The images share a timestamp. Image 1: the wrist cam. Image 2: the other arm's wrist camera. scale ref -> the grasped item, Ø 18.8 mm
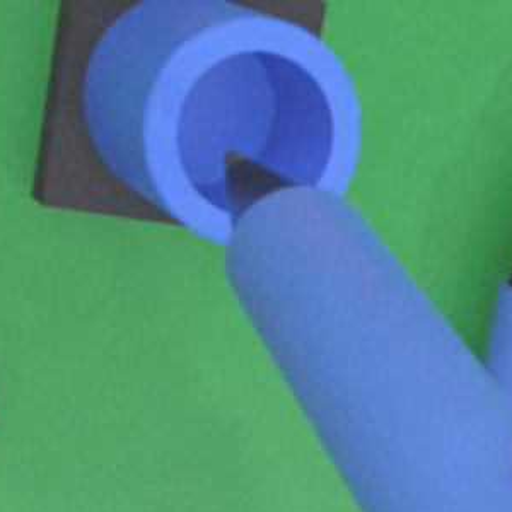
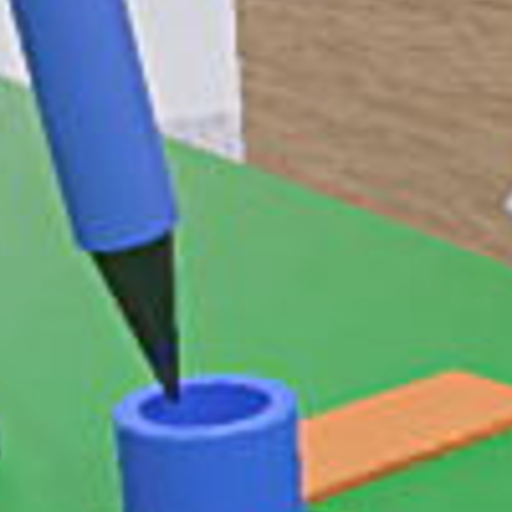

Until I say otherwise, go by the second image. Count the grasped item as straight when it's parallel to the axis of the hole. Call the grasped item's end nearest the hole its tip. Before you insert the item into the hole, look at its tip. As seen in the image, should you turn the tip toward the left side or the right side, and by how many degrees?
The left side, 10 degrees
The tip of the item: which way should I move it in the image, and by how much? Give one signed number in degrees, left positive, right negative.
10°
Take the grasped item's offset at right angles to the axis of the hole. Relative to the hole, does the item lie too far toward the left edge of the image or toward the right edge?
It lies too far toward the left edge.
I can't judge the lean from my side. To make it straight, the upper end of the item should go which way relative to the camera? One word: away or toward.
away
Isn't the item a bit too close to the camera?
Yes
